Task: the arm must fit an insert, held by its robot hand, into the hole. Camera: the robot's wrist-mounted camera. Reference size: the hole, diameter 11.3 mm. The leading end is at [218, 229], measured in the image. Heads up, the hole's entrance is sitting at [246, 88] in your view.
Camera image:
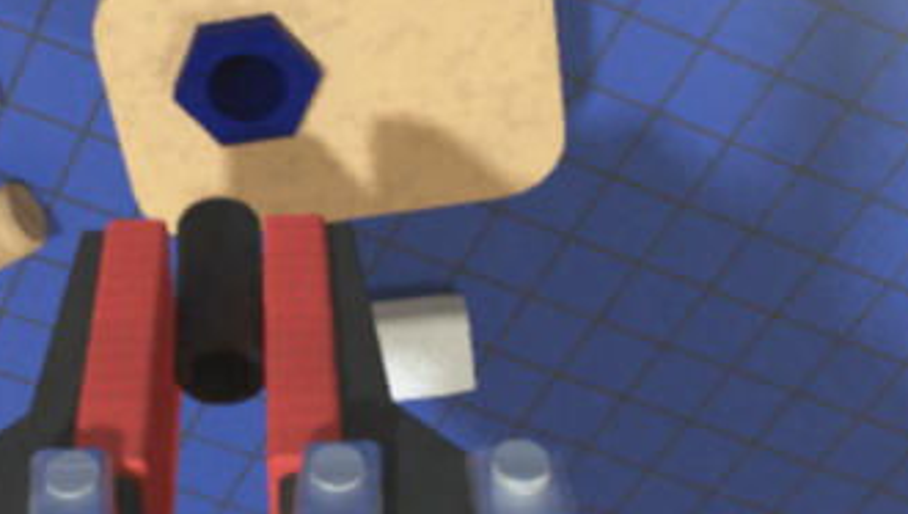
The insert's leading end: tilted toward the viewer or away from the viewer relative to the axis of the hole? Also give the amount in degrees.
5° toward

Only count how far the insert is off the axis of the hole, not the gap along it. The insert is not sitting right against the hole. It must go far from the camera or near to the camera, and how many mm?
Near to the camera, by 3.0 mm.

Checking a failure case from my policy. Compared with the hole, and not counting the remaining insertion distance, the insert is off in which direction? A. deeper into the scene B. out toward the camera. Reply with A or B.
A

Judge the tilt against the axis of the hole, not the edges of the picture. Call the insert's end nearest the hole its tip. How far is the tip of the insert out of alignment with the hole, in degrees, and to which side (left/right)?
2 degrees, left

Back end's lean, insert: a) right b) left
a

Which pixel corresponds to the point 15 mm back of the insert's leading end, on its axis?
[221, 321]

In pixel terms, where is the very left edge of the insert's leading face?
[176, 229]

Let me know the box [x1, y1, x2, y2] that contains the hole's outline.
[205, 53, 287, 122]

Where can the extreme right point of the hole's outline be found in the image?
[287, 88]

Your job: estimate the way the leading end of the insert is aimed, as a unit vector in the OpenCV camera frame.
[-0.02, -0.54, 0.84]

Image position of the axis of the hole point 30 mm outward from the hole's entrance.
[246, 222]

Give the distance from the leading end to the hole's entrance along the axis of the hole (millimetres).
27.5

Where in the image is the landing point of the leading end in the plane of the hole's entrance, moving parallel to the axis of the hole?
[222, 106]

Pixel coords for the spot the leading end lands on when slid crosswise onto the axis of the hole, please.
[246, 209]

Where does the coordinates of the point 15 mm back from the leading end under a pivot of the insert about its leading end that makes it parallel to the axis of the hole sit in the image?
[216, 312]
